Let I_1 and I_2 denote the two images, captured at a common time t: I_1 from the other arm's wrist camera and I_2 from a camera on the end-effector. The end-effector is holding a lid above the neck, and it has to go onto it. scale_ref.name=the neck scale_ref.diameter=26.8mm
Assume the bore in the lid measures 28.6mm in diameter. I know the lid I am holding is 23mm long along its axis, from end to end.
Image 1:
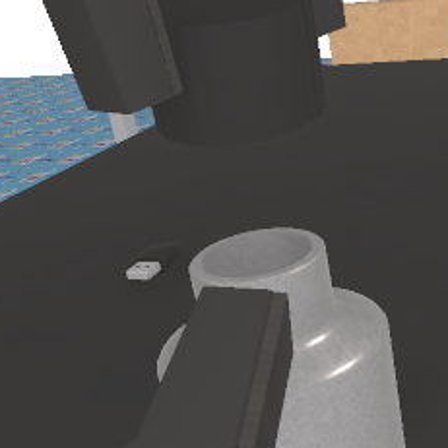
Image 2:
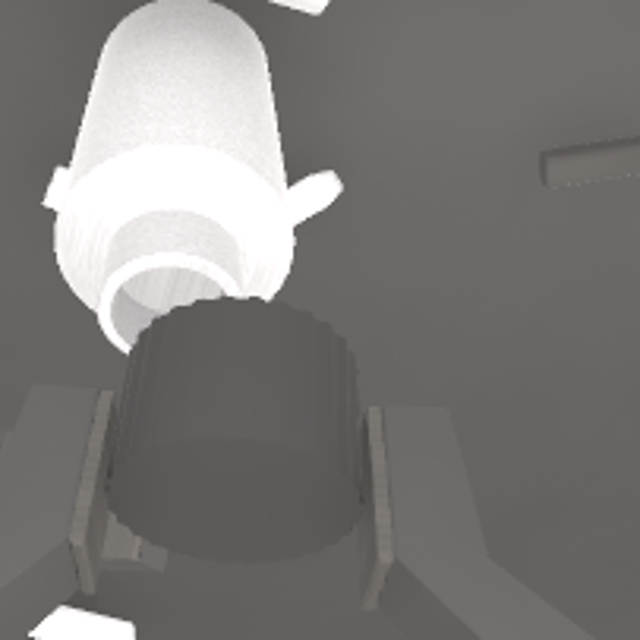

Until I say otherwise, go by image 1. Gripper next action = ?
Swing the lid's rear end 8° away from the camera, pivoting on its leading end. Move the lid 2.5 mm left and 15.0 mm toward the camera. Then guide it straight on.
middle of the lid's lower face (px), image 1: (242, 112)
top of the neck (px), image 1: (257, 253)
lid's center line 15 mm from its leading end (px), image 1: (228, 39)
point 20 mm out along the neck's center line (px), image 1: (238, 156)
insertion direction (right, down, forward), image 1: [0.11, 0.92, 0.37]
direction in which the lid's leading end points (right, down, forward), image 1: [0.07, 0.86, 0.50]
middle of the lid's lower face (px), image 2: (242, 376)
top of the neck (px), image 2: (170, 314)
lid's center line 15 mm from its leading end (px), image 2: (236, 461)
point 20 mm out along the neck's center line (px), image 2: (167, 396)
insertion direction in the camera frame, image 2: [-0.03, -0.67, 0.74]
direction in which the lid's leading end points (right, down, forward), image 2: [0.06, -0.75, 0.66]
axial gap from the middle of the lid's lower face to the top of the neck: 25.0 mm
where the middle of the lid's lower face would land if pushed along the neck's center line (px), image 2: (237, 271)
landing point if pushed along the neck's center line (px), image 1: (264, 225)
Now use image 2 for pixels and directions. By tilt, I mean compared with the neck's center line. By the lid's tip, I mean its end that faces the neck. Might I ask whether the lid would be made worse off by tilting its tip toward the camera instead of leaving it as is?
Yes
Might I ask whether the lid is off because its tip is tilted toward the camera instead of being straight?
Yes
